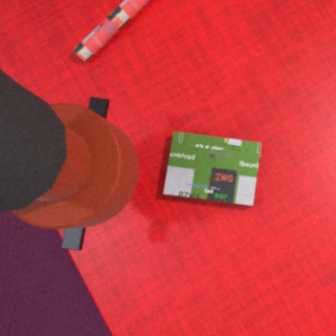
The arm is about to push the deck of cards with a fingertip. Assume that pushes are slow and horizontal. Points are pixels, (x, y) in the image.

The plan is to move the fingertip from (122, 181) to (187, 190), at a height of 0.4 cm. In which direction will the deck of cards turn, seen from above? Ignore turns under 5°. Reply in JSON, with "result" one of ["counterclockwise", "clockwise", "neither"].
{"result": "counterclockwise"}

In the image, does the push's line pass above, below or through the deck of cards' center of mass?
Below it

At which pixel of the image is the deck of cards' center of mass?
(213, 168)

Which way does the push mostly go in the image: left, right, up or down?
right
